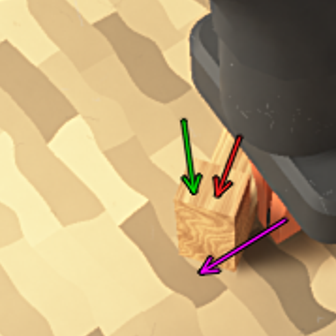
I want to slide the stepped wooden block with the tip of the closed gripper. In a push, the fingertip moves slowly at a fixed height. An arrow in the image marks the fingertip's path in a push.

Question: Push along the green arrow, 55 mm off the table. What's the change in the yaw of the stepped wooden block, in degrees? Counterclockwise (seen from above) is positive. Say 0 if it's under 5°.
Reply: 31
